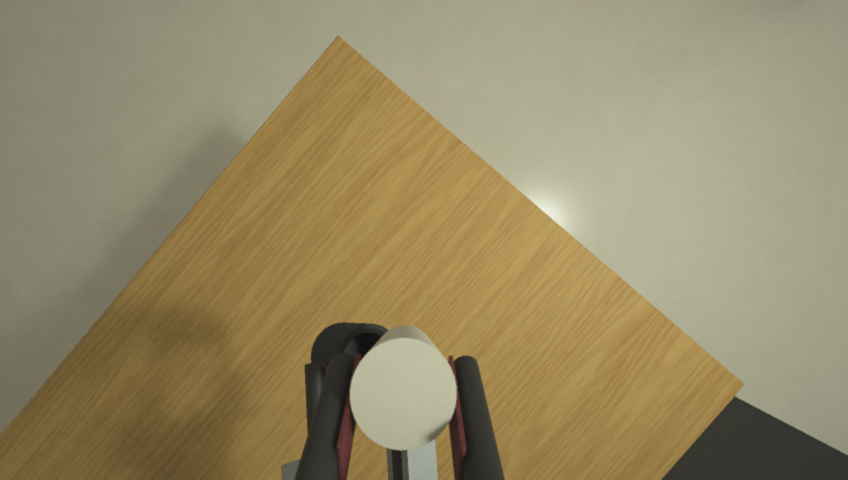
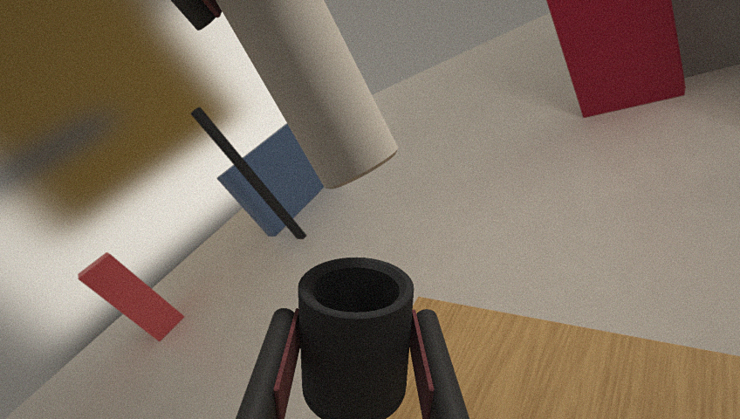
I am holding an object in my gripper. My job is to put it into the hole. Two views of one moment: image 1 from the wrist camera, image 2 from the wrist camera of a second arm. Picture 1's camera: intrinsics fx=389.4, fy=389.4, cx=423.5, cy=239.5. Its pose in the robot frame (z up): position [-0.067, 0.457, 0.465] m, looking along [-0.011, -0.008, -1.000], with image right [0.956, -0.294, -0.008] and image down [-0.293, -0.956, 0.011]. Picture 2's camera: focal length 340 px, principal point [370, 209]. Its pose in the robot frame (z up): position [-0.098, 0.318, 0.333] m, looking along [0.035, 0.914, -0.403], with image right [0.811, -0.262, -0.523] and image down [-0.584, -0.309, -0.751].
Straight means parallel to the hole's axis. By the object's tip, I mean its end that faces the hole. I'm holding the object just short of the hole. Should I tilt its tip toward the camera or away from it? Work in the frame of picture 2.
Away from the camera.

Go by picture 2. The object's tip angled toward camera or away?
toward

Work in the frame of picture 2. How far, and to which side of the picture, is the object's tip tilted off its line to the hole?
30° to the right

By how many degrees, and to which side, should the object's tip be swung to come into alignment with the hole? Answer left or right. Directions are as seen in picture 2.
30 degrees, left

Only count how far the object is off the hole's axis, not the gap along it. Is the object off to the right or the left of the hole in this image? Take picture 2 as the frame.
The right

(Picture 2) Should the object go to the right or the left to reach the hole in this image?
The left

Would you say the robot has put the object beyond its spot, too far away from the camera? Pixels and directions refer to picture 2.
Yes

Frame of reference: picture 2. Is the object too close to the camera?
No.
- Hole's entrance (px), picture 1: [369, 360]
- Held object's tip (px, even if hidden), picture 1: [404, 354]
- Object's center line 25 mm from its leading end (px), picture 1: [404, 362]
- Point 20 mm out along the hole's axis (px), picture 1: [388, 365]
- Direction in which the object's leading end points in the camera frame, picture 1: [-0.04, 0.18, 0.98]
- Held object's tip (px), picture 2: [362, 170]
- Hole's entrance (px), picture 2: [356, 282]
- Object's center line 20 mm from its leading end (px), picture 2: [328, 106]
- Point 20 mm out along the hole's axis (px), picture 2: [357, 221]
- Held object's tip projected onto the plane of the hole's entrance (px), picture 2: [360, 273]
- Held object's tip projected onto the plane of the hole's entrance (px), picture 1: [370, 348]

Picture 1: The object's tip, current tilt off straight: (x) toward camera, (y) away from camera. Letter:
y

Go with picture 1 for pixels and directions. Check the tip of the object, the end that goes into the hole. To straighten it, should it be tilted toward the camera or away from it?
Toward the camera
